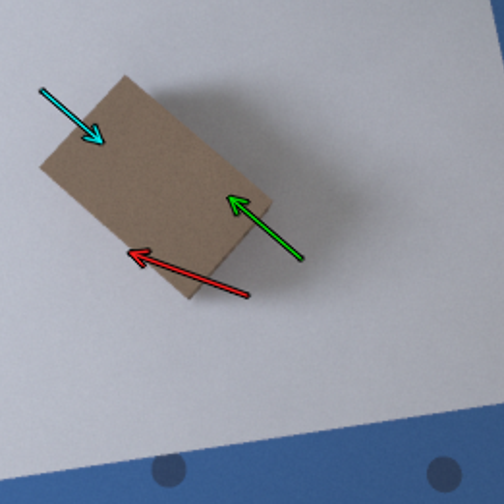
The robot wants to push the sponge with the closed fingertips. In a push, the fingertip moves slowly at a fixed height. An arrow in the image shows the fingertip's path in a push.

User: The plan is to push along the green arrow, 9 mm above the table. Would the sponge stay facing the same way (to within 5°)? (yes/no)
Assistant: no
